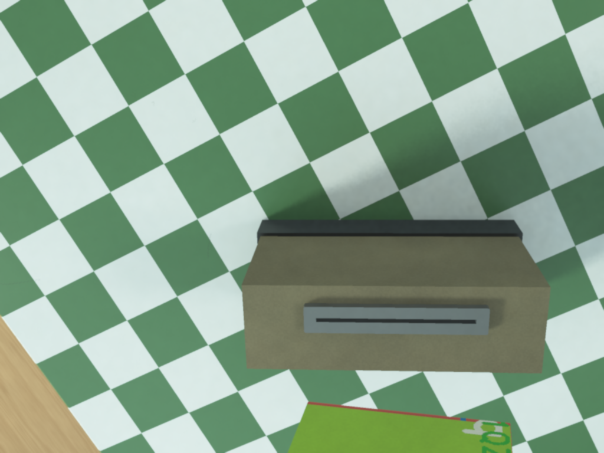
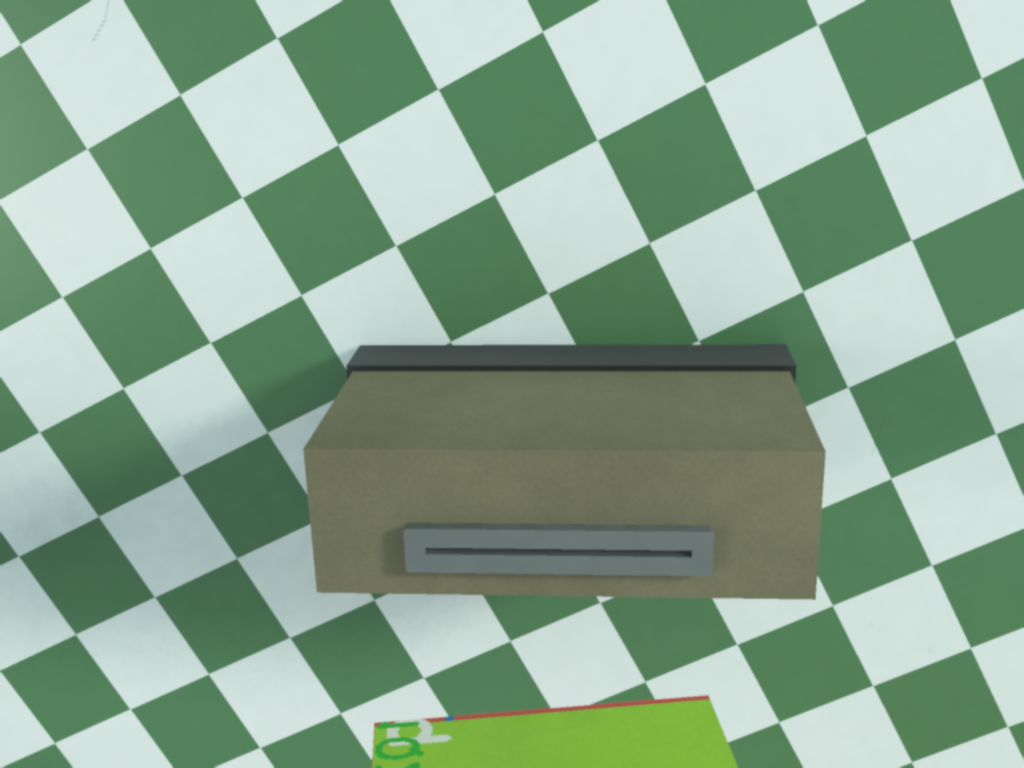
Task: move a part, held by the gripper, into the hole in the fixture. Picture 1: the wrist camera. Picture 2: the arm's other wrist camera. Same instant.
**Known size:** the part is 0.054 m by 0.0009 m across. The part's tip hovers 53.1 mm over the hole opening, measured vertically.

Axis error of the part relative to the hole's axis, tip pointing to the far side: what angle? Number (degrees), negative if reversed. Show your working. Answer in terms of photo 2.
Tip at [543, 710]
10 mm back along its center line: [549, 749]
If it were straight, that would be at [539, 749]
The difference has a component of 0.9 px to the near side
At about 5.45 px/mm, that's 0.9 / 5.45 = 0.2 mm
Its tail end leans asin(0.2 / 10) = 1° that way, so its tip points to the far side
Answer: +1
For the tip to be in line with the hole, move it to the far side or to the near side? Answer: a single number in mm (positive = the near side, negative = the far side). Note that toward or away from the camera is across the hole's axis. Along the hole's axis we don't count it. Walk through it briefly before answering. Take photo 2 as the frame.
Photo 2: tip at [543, 710], hole at [557, 552]
Photo 1: tip at [405, 412], hole at [395, 320]
Let g be the gap along the axis, d the offset away from photo 2's camera, and s the offset to the right in photo 2
s ≈ -0.1 mm
In photo 2 it looks 25.2 mm out along the axis: 0.47 g + 0.88 d = 25.2
In photo 1 it looks 24.6 mm out along the axis: 0.47 g - 0.87 d - 0.18 s = 24.6
Solving: g = 53.0 mm, d = 0.4 mm
Answer: +0.4
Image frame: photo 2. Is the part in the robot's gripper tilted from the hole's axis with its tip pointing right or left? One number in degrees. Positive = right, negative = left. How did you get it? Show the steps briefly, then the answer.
Tip at [543, 710]
10 mm back along its center line: [549, 749]
If it were straight, that would be at [539, 749]
The difference has a component of 10.3 px right
At about 6.55 px/mm, that's 10.3 / 6.55 = 1.6 mm
Its tail end leans asin(1.6 / 10) = 9° that way, so its tip points left
Answer: -9
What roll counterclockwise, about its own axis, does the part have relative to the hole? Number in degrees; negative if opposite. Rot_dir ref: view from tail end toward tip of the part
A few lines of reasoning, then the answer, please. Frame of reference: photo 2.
Across its tip, its midline runs from [383, 723] to [699, 697]
Matched to the hole, that would run from [383, 722] to [699, 698]
So it's rolled about 1° counterclockwise
Answer: +1
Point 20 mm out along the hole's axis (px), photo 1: [398, 350]
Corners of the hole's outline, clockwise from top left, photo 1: [318, 318], [474, 319], [473, 323], [318, 322]
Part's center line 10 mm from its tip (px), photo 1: [402, 435]
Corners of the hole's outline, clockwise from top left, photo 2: [428, 547], [688, 550], [688, 557], [429, 554]
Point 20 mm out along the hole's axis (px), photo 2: [552, 603]
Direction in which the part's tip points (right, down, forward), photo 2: [-0.09, -0.33, 0.94]
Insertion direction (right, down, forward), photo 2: [0.07, -0.33, 0.94]
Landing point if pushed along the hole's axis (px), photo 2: [557, 553]
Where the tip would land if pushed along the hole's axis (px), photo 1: [395, 320]
